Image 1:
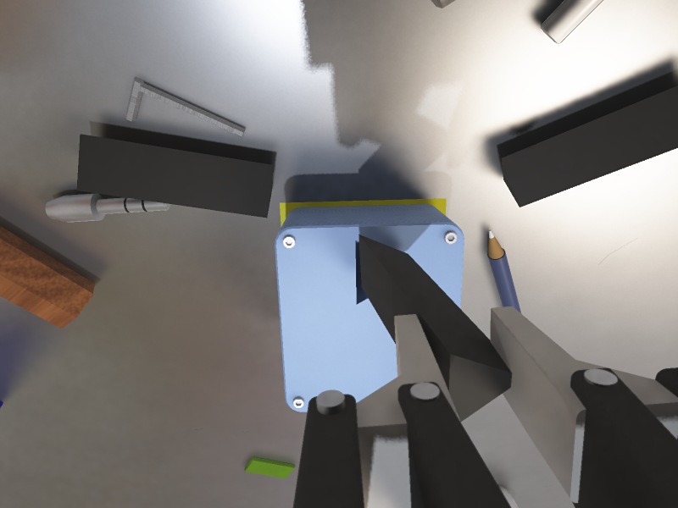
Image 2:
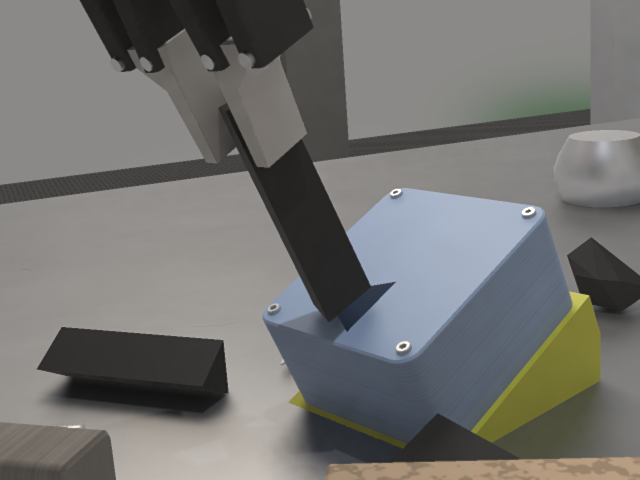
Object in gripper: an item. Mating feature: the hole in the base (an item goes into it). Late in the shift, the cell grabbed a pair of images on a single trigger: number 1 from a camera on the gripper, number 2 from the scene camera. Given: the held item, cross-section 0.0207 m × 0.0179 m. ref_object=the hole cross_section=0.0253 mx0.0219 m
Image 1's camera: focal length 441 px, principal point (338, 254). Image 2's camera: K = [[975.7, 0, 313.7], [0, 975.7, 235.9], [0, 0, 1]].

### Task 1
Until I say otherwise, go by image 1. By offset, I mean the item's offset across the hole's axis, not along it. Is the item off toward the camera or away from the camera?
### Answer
toward the camera
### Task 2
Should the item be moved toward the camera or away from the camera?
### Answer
away from the camera
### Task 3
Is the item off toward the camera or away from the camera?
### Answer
toward the camera
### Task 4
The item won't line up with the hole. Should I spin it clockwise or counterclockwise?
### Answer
Spin it 3° clockwise.
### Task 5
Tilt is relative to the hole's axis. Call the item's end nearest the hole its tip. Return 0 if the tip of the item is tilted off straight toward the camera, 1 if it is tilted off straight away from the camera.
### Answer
0
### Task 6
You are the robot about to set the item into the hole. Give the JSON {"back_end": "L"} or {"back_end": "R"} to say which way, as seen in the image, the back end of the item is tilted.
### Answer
{"back_end": "R"}
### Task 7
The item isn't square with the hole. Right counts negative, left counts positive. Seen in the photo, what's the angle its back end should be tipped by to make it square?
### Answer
10°
